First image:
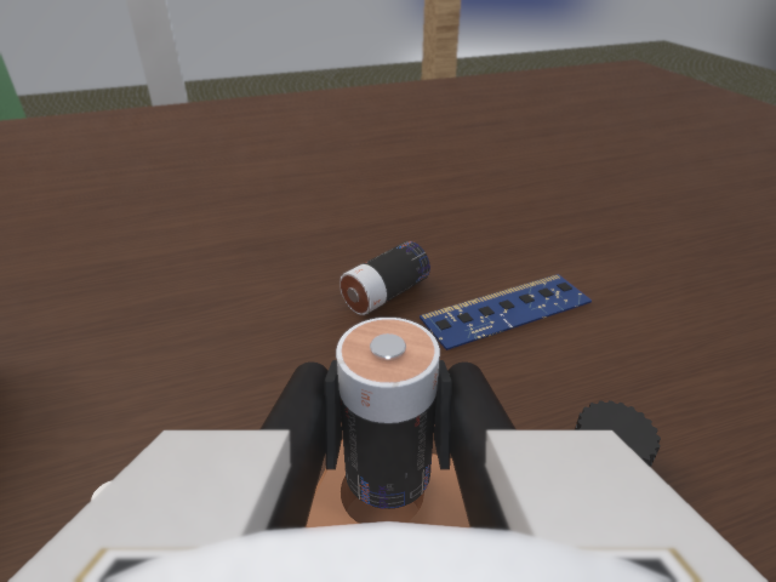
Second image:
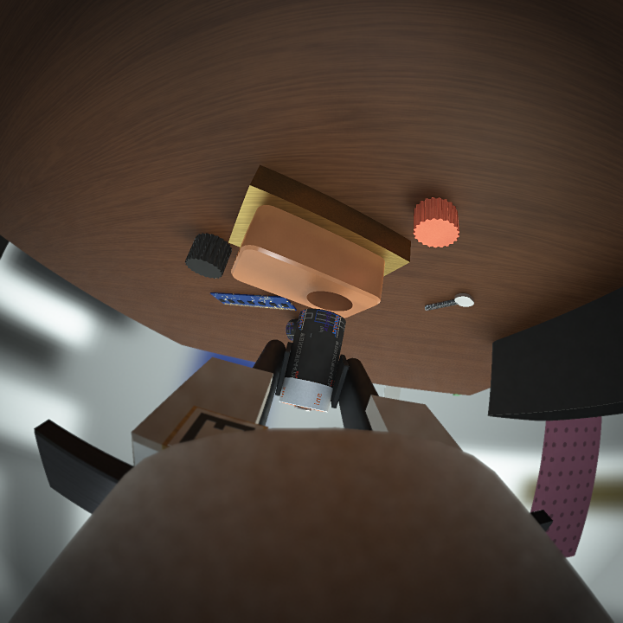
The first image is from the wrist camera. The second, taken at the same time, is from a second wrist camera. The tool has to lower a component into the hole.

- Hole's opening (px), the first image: [382, 490]
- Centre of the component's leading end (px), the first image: [388, 470]
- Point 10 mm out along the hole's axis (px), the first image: [382, 470]
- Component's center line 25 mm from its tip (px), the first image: [388, 415]
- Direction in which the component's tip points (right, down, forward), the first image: [0.00, 0.81, 0.59]
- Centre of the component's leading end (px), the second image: [323, 317]
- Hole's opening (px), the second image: [329, 301]
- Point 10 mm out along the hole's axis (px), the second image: [326, 318]
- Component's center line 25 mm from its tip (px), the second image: [313, 361]
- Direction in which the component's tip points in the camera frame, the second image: [0.21, -0.92, 0.34]
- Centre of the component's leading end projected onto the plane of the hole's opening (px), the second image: [326, 300]
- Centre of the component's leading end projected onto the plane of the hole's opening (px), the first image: [388, 490]
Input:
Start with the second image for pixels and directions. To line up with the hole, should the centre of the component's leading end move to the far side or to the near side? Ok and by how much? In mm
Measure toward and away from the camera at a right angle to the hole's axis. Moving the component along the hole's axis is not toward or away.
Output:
0.4 mm to the far side
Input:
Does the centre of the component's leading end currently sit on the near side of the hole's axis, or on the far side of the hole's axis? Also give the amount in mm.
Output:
0.4 mm to the near side
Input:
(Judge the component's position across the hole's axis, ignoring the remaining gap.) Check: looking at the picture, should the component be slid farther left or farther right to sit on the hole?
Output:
Farther right
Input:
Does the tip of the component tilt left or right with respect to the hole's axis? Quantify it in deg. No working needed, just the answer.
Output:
0.0 deg
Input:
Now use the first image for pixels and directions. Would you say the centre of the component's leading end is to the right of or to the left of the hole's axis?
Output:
Right
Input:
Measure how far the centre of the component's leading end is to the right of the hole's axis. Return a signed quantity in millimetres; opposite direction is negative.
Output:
1.8
